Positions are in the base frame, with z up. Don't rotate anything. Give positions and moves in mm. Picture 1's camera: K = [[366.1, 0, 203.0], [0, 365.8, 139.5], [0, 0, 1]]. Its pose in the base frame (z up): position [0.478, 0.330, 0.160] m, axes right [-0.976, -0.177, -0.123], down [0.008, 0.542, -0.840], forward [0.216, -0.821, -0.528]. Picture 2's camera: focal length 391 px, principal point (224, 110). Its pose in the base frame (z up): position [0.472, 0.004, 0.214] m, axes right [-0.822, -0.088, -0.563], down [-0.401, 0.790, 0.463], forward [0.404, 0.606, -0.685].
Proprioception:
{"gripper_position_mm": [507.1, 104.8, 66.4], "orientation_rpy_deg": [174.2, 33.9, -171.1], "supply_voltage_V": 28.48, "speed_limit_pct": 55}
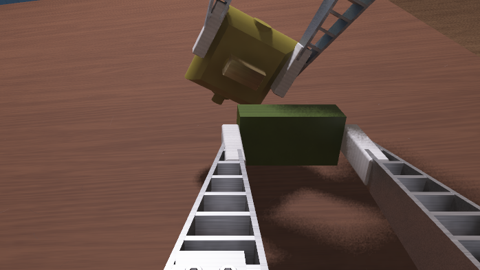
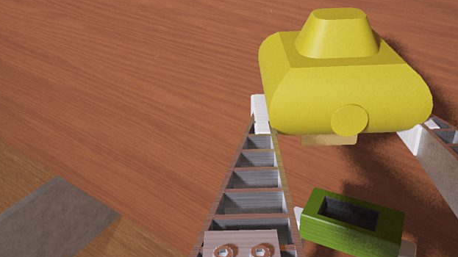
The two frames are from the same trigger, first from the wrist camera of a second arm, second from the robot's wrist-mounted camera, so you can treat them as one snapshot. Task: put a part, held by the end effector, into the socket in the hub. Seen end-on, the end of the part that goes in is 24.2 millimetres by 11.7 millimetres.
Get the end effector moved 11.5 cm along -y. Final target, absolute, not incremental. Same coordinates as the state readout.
[507.1, -10.2, 66.4]
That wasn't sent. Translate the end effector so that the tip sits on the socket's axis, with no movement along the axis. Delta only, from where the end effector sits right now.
[-12.2, -1.1, -13.7]
